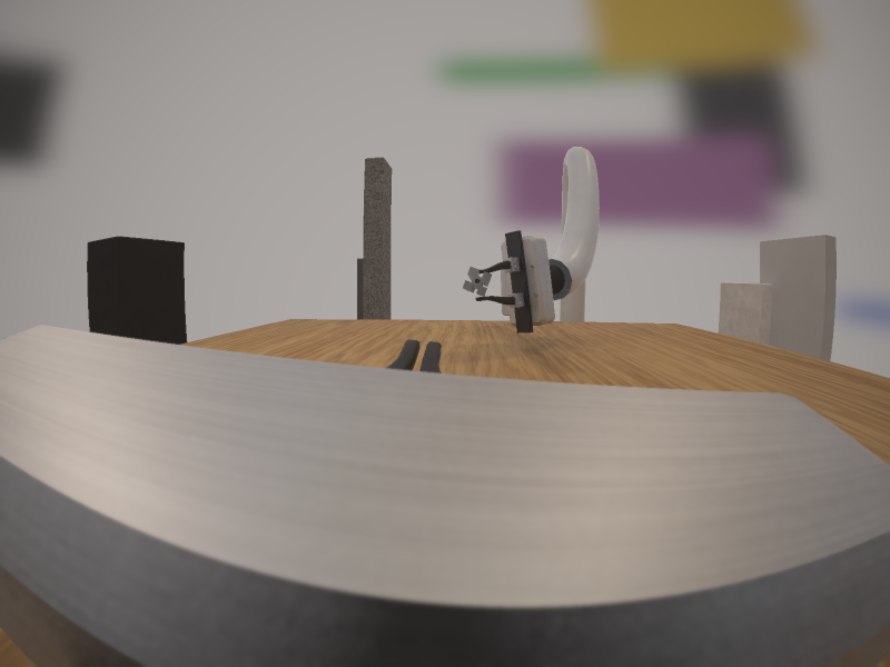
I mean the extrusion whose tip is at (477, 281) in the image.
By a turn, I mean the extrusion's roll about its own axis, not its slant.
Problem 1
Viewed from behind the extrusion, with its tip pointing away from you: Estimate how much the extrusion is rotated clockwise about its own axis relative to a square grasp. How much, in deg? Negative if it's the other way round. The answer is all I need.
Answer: -27
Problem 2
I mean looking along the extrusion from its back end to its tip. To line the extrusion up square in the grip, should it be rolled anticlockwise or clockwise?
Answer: Clockwise
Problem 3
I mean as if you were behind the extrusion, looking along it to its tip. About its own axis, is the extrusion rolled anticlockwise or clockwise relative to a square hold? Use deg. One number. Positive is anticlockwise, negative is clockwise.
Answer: 27
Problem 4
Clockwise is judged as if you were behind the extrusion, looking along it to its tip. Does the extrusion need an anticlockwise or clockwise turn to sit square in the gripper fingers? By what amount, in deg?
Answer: Clockwise, 27 degrees
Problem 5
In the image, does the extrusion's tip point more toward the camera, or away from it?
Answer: Toward
